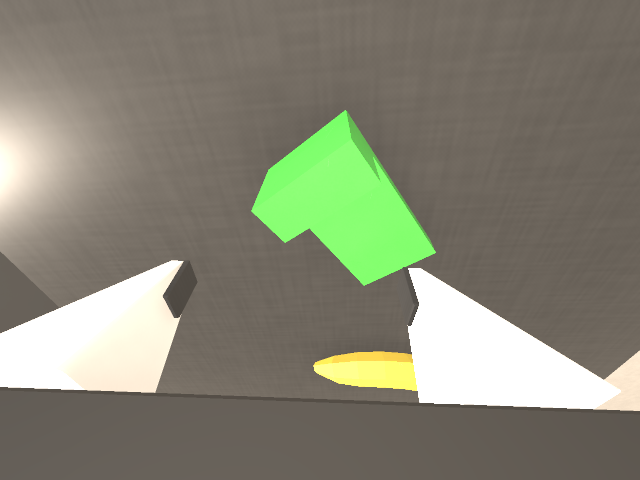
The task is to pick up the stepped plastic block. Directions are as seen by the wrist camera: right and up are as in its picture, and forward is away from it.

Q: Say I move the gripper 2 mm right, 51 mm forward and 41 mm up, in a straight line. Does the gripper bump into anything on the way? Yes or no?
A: Yes

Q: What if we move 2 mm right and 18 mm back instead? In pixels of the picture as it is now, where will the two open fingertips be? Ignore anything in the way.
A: (173, 277) and (422, 285)
